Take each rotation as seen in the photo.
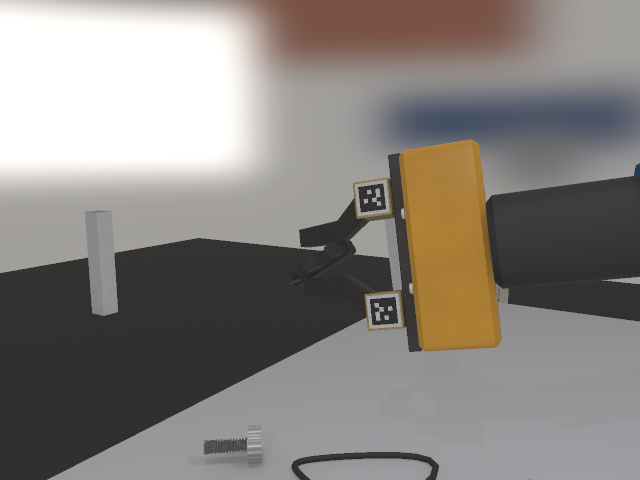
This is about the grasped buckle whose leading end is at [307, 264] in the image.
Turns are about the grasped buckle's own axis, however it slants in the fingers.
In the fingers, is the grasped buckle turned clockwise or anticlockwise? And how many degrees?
Anticlockwise, 25 deg
